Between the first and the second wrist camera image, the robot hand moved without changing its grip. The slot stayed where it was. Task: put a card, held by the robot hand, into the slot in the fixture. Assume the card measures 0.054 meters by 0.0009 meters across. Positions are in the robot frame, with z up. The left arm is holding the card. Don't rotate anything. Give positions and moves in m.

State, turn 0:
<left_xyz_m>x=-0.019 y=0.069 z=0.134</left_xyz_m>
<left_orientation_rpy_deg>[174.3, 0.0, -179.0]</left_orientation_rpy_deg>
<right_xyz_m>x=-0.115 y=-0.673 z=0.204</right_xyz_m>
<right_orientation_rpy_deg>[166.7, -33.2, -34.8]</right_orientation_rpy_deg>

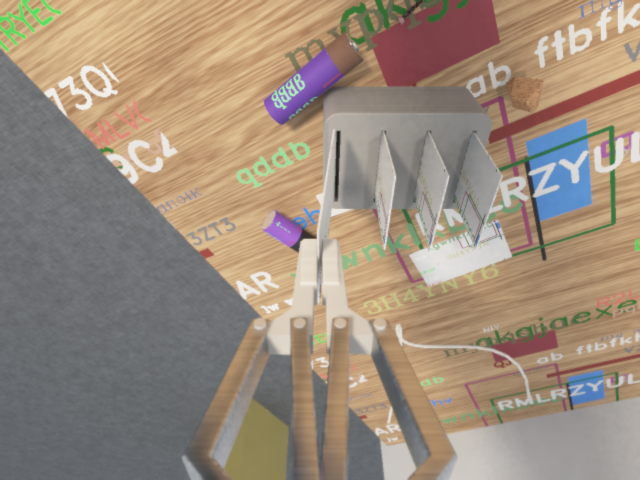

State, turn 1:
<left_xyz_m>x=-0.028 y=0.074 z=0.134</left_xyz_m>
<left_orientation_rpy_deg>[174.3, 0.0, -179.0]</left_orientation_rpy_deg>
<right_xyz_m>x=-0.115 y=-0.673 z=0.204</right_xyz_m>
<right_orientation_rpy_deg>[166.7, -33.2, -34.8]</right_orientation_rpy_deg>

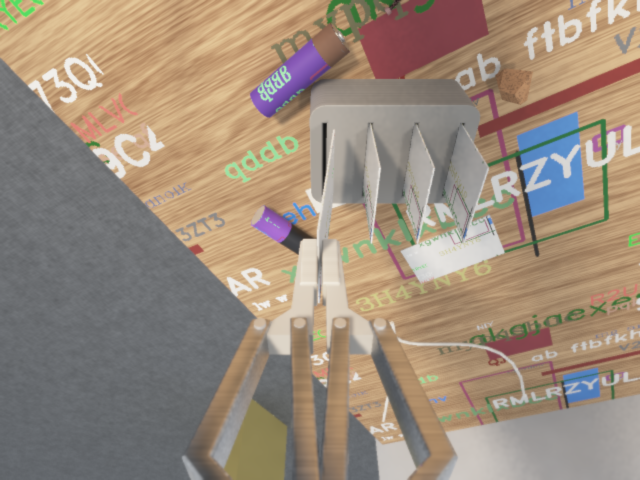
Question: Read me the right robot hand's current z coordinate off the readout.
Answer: 0.204

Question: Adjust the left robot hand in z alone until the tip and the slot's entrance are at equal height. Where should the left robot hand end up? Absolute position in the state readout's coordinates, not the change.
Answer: x=-0.028 y=0.074 z=0.118

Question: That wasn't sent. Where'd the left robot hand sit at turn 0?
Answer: x=-0.019 y=0.069 z=0.134

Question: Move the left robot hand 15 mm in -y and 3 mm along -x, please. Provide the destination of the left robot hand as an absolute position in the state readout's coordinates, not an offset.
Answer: x=-0.031 y=0.059 z=0.134
